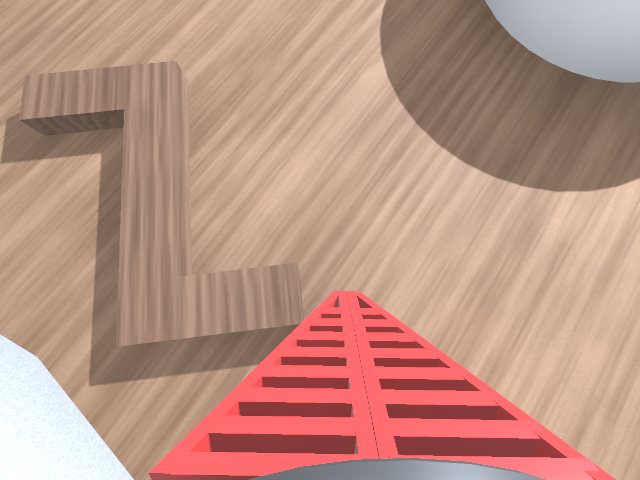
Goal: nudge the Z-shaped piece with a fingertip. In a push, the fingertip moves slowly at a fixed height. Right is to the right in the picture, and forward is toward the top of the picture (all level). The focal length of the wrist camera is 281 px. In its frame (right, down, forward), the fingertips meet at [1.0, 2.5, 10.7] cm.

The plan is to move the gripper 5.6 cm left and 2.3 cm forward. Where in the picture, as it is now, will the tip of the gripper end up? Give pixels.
[204, 245]

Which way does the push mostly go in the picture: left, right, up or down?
left

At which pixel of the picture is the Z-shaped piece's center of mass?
[157, 192]

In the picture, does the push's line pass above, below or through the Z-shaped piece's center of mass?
Below it

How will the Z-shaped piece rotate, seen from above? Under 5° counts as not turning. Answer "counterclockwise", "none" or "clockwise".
clockwise
